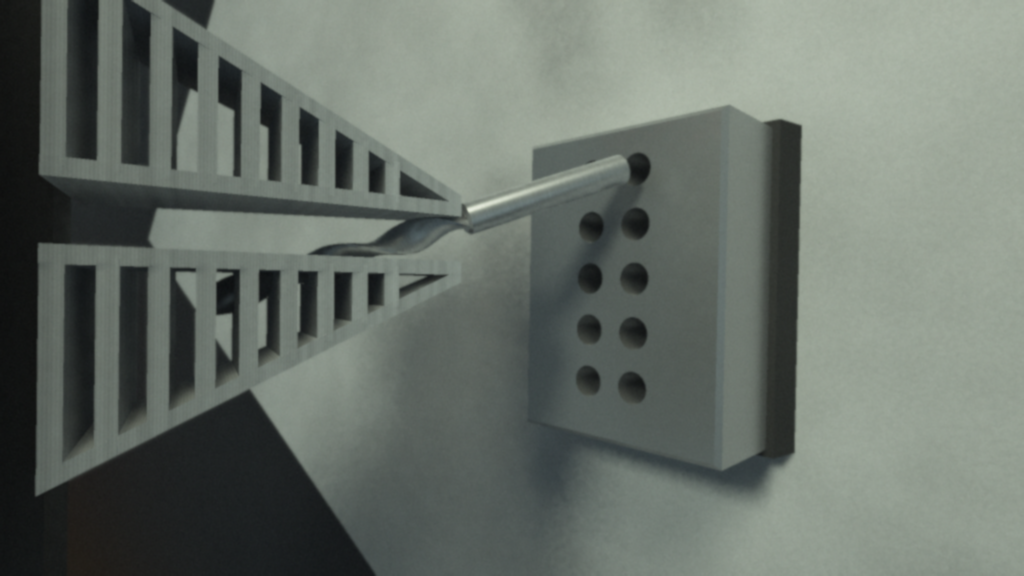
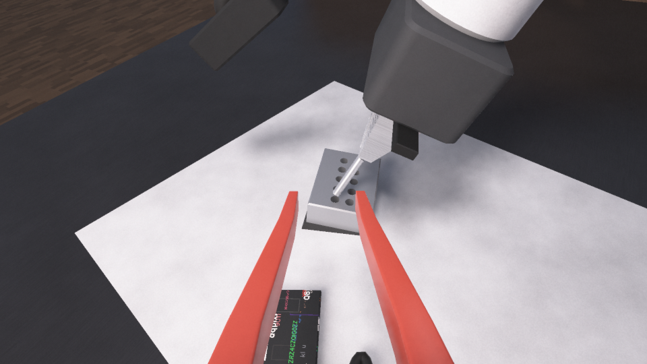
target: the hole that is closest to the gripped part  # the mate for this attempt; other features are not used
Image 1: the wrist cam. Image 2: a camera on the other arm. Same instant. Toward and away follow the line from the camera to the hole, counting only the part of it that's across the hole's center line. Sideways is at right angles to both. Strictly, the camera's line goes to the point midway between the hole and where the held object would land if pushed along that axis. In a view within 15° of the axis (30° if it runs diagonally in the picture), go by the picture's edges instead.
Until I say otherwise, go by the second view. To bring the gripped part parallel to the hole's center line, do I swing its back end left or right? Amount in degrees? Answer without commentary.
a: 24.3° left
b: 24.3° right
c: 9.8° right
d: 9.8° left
a
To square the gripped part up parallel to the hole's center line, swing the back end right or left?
Left
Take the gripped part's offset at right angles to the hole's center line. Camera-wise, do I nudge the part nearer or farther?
nearer
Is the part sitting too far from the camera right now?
Yes
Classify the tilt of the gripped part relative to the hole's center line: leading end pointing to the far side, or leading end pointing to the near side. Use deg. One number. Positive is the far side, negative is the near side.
-20.6
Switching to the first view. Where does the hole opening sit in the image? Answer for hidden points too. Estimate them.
(636, 169)
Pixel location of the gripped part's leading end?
(623, 168)
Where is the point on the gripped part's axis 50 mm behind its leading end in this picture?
(380, 246)
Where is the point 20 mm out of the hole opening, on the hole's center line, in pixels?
(574, 151)
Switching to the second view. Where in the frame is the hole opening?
(334, 199)
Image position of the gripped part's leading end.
(335, 194)
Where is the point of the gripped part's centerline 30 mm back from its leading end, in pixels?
(358, 162)
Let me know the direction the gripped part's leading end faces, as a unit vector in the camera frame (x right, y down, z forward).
[-0.51, 0.76, 0.39]
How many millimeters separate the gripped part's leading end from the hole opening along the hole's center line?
4.8 mm
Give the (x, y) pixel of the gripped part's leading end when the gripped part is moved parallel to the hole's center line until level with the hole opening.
(335, 198)
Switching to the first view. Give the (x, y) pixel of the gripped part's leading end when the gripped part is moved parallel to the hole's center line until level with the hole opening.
(636, 172)
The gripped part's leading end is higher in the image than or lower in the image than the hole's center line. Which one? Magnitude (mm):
Lower, 0.6 mm
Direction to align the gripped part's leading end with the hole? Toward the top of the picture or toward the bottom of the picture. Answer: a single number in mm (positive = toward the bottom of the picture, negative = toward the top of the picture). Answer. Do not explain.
-0.6
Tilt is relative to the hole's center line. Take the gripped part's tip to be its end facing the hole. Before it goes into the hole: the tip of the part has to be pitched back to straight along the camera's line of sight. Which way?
Away from the lens
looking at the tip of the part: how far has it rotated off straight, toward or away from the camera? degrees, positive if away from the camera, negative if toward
-16.1°
